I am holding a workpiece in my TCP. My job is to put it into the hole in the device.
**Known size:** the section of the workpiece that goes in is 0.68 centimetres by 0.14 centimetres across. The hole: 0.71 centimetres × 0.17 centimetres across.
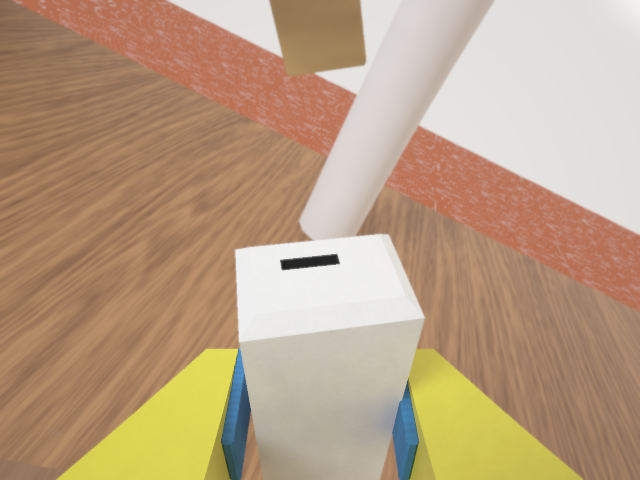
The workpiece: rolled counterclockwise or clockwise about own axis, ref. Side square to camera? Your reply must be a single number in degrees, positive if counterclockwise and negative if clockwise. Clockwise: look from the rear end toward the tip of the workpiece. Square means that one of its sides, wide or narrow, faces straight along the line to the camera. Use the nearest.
-7
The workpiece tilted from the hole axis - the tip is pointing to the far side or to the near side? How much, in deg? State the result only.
3° to the far side
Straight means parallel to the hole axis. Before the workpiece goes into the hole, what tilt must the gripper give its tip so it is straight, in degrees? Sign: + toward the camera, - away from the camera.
+3°
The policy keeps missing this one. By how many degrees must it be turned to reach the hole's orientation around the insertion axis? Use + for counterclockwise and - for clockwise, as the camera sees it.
13°
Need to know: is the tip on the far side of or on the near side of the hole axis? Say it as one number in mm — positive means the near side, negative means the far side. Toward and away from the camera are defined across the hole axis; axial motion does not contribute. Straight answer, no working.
2
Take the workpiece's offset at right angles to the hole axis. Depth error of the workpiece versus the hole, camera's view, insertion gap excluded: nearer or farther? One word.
nearer
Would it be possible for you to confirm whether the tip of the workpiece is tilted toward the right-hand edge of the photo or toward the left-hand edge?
It is tilted toward the right-hand edge.
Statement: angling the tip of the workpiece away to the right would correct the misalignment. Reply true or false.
false
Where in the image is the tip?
(326, 67)
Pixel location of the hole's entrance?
(310, 261)
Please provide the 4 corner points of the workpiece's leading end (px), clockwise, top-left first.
(289, 69), (366, 58), (366, 65), (287, 77)
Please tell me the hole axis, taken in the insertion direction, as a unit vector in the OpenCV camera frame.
[-0.02, 0.75, 0.66]
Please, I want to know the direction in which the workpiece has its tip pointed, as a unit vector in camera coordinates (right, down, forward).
[0.17, 0.70, 0.70]
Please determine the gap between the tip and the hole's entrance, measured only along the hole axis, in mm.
25
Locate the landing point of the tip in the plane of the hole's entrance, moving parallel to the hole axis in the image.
(321, 271)
